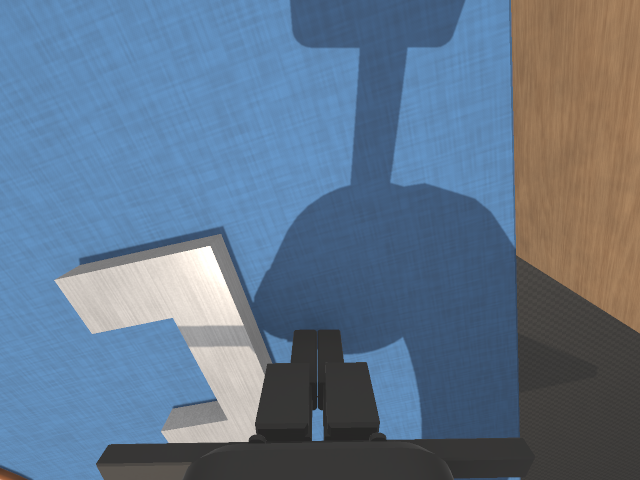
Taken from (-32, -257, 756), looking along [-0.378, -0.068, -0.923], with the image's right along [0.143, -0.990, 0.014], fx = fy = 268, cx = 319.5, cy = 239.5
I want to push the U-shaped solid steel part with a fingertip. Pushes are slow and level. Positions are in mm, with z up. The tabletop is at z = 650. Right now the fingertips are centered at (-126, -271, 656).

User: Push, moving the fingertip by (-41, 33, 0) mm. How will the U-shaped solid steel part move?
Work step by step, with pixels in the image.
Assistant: The push goes from (317, 342) to (244, 395).
In the image, it goes mostly left.
The center of mass is at (211, 362).
The push's line passes below the center of mass.
Pushing left, below the center of mass, turns it clockwise.
Answer: It slides, and turns clockwise by about 25° (seen from above).

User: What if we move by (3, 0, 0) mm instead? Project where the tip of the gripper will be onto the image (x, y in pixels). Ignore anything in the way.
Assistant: (318, 336)

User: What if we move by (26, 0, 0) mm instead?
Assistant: (325, 296)
